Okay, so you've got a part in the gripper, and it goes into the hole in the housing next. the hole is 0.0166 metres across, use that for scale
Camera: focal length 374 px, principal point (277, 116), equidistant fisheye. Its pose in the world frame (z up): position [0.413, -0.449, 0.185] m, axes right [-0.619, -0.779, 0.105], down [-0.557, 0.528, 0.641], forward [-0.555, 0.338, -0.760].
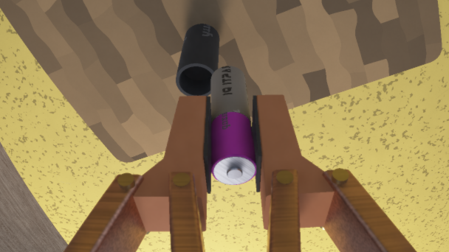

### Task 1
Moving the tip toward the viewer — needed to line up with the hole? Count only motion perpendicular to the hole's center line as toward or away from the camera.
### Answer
no
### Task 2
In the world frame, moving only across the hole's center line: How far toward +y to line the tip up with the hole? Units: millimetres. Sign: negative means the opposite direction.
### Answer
18.9
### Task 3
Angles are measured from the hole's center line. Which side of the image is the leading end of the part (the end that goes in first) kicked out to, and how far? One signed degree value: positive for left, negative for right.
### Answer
2°
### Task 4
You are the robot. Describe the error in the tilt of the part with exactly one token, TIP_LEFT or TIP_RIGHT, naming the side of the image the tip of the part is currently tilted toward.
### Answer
TIP_LEFT
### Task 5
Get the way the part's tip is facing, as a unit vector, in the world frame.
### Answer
[0.03, 0.02, -1.00]
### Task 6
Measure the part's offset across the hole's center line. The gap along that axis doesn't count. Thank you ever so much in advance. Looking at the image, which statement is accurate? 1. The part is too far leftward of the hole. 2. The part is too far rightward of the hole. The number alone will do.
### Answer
2
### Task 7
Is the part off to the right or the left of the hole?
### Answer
It's off to the right.
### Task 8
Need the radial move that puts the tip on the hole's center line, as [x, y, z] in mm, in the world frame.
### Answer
[1.5, 18.9, 0.0]
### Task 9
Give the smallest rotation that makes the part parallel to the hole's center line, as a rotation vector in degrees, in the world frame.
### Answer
[-1, 1, 0]
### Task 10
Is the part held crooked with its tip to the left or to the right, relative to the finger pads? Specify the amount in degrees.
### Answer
2° left
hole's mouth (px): (196, 81)
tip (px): (228, 80)
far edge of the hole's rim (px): (195, 95)
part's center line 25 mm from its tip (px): (230, 119)
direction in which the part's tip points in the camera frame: [-0.14, -0.64, 0.75]
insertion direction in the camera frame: [-0.10, -0.64, 0.76]
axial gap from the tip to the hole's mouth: 16.4 mm
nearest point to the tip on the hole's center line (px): (193, 102)
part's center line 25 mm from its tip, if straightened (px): (228, 119)
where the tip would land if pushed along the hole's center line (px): (228, 59)
